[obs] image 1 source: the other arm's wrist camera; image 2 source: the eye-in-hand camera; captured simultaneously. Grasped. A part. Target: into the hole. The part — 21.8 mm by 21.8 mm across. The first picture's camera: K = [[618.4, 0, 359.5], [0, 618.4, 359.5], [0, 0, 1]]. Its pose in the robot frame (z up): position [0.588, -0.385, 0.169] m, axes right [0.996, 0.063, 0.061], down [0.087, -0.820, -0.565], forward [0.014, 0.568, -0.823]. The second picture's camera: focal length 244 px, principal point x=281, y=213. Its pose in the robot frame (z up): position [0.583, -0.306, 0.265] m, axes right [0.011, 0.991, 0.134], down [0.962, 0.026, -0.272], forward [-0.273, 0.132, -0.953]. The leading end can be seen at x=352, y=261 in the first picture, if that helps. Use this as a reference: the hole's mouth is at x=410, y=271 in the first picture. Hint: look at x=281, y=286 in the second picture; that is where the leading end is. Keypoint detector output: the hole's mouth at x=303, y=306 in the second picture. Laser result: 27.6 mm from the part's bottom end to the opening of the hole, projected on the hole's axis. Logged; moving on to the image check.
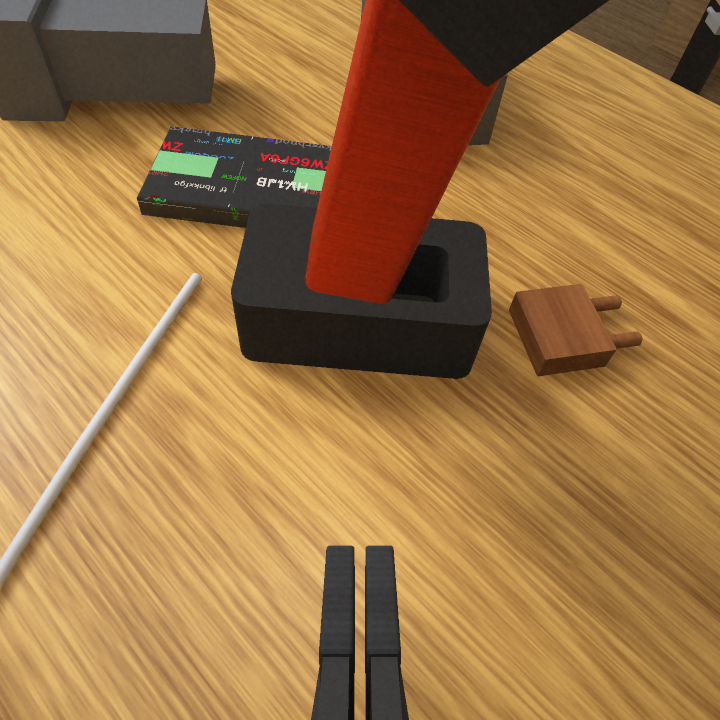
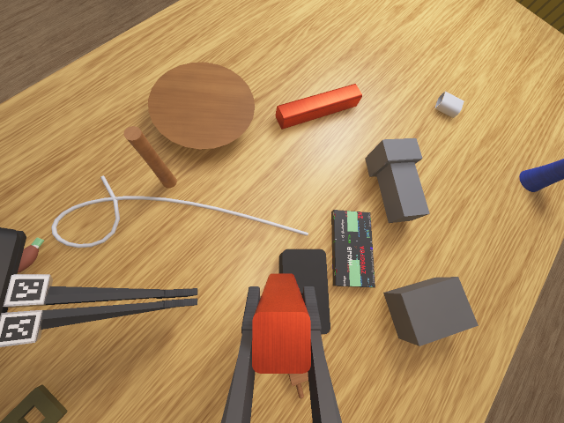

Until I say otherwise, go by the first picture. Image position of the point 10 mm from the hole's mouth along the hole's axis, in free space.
x=415, y=247
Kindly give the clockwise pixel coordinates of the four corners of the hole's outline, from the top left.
x=374, y=240, x=448, y=247, x=449, y=303, x=370, y=296
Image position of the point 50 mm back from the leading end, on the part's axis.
x=408, y=100
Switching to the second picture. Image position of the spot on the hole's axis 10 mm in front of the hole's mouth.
x=306, y=307
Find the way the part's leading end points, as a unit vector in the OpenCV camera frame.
[0.00, 0.11, 0.99]
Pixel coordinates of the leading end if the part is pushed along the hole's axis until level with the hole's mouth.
x=277, y=286
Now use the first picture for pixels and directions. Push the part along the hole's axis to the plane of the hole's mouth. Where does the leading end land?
x=347, y=328
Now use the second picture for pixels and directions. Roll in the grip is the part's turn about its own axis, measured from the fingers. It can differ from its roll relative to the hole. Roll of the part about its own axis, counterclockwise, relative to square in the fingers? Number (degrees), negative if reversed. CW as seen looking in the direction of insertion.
0
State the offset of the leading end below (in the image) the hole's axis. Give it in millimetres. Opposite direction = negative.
-17.5
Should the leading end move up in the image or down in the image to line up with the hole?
Down
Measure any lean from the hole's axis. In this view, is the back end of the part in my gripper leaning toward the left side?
Yes
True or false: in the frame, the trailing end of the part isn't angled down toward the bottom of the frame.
False
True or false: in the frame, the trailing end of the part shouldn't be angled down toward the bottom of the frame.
True
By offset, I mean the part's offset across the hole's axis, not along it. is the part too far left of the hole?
yes
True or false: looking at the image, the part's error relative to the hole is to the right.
False
